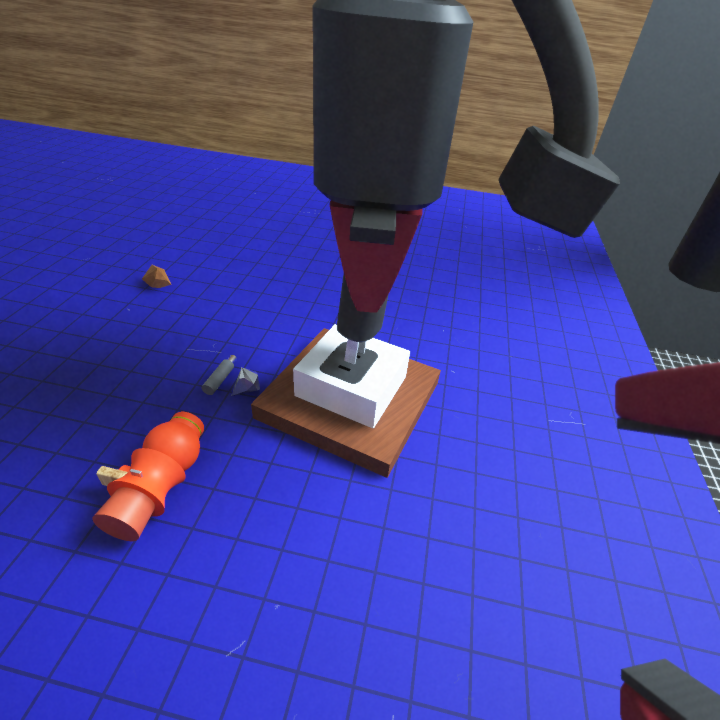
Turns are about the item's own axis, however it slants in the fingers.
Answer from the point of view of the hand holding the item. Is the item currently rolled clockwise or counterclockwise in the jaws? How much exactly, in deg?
Clockwise, 21°

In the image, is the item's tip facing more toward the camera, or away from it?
Away

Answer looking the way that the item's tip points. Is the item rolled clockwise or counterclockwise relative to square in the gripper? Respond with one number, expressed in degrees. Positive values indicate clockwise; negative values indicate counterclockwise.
21

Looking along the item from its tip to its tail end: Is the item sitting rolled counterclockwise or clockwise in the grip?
Counterclockwise
